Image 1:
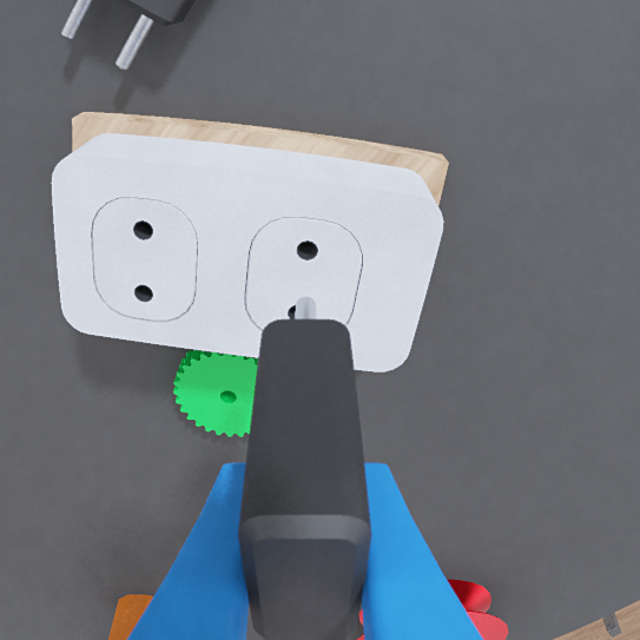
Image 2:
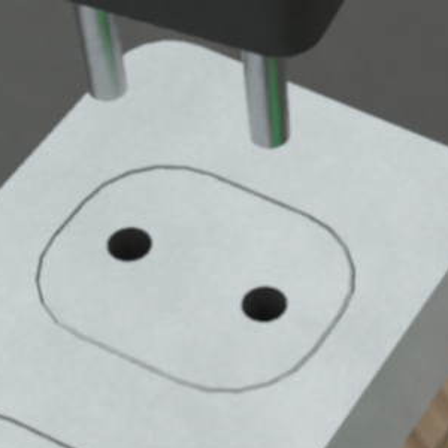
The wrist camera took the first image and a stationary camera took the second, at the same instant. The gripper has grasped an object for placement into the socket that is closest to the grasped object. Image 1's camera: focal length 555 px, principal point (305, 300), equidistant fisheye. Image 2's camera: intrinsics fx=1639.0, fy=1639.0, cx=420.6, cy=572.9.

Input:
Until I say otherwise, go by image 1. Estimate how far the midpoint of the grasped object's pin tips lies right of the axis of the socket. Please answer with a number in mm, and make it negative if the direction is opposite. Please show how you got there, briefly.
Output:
Tip at (306, 340), socket at (302, 283)
Gap along the axis ≈ 24.7 mm
Pushed straight in, it lands at (308, 286)
Its miss has a component of 6.0 px right
Scale that way ≈ 3.81 px/mm
Offset = 6.0 / 3.81 = 1.6 mm
Answer: 1.6
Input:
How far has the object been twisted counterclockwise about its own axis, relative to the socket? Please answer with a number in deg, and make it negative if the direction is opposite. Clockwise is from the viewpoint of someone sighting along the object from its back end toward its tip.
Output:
8
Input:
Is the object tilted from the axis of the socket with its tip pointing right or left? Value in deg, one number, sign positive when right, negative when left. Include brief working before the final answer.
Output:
Tip at (306, 340)
50 mm back along its center line: (305, 521)
If it were straight, that would be at (298, 522)
The difference has a component of 6.7 px right
At about 6.46 px/mm, that's 6.7 / 6.46 = 1.0 mm
Its back end leans asin(1.0 / 50) = 1° that way, so its tip points left
Answer: -1
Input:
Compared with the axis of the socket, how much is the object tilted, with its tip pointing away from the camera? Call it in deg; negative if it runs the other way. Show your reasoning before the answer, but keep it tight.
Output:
If it were straight, the object would be seen about 35° from end-on
It's seen about 34° from end-on
Its back end leans 35 - 34 = 1° toward the camera, so its tip points away from the camera
Answer: 1
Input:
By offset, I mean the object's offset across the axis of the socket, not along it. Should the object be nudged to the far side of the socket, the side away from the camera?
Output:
No
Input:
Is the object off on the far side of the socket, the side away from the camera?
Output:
Yes
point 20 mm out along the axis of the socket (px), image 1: (299, 324)
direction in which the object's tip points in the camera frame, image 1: [0.00, -0.50, 0.86]
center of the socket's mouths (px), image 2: (196, 273)
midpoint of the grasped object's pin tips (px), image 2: (188, 114)
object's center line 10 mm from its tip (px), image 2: (178, 39)
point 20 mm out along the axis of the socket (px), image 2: (177, 152)
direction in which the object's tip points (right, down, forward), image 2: [-0.02, 0.52, 0.85]
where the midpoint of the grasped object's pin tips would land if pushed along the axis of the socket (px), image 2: (210, 267)
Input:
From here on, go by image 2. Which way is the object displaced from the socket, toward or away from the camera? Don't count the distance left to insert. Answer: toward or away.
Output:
away
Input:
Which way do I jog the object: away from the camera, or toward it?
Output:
toward
